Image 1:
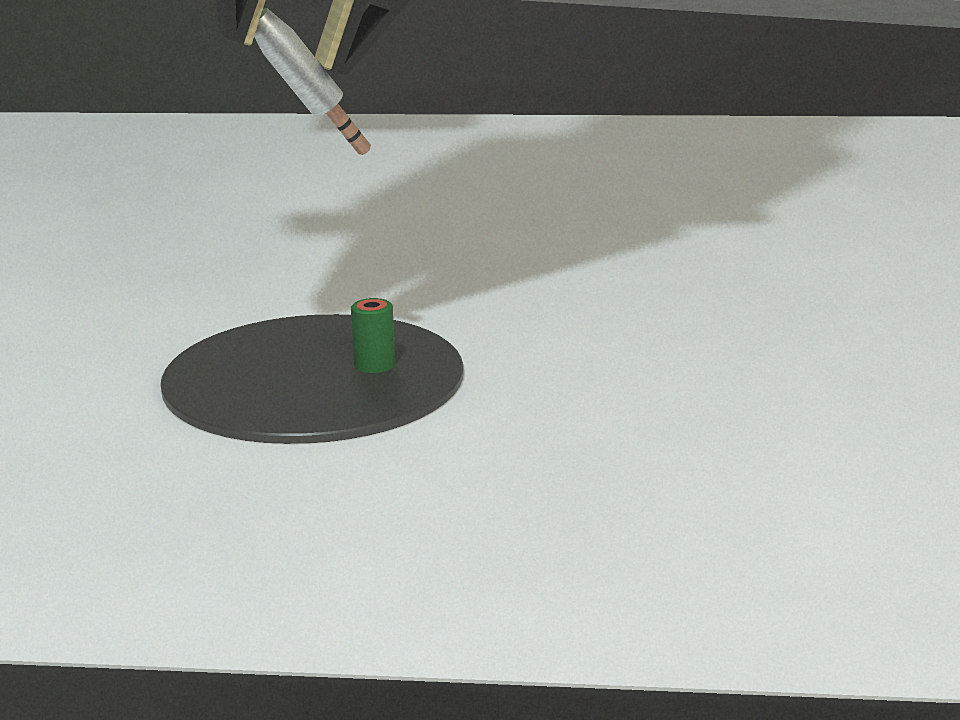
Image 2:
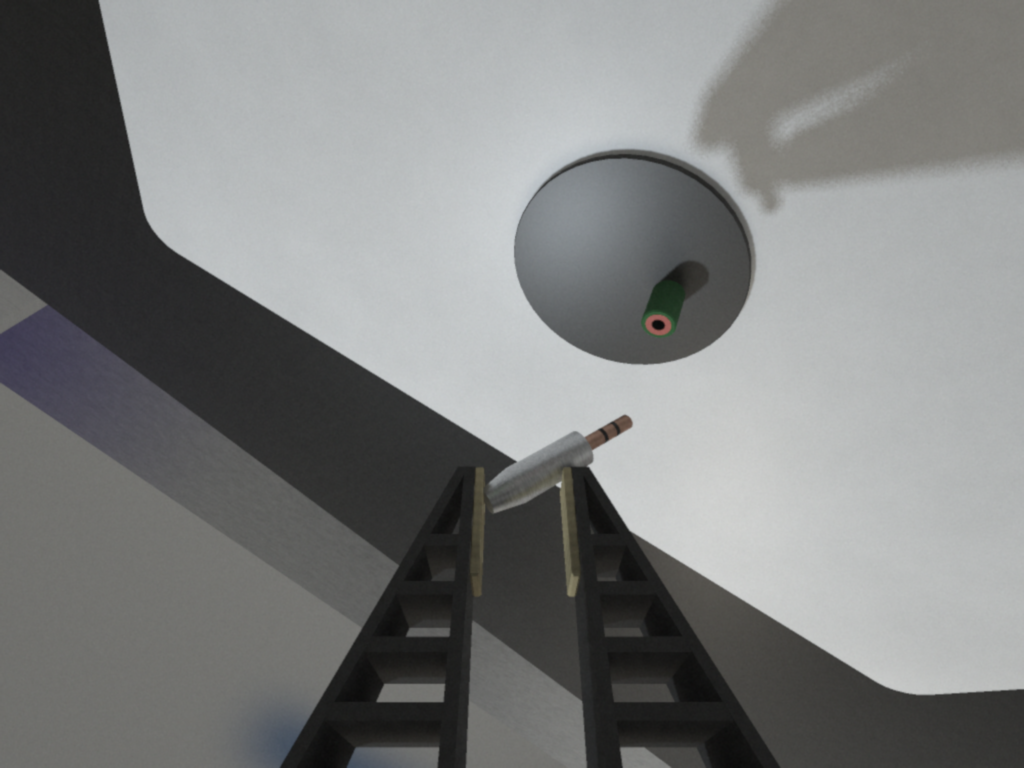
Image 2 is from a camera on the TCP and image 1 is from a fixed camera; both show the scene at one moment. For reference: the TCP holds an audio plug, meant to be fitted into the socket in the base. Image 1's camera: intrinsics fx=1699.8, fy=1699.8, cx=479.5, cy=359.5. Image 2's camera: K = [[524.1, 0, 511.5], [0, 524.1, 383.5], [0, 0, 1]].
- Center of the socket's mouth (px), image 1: (371, 304)
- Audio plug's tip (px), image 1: (365, 150)
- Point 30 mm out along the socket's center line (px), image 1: (365, 179)
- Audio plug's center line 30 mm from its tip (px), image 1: (283, 47)
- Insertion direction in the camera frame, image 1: [0.02, 0.92, 0.39]
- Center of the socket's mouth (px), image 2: (658, 324)
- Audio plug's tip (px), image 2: (629, 420)
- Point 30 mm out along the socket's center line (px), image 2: (633, 399)
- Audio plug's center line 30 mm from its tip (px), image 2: (522, 481)
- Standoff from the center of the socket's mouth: 37 mm
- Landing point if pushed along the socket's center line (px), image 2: (660, 325)
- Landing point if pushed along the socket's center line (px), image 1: (373, 304)

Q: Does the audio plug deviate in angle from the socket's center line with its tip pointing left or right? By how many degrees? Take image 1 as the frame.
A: Right, 33°

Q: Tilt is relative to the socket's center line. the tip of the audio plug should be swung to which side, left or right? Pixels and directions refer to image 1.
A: left

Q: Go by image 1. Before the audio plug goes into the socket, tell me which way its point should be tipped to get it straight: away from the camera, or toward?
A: Toward

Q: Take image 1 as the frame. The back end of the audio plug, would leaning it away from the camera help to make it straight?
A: Yes
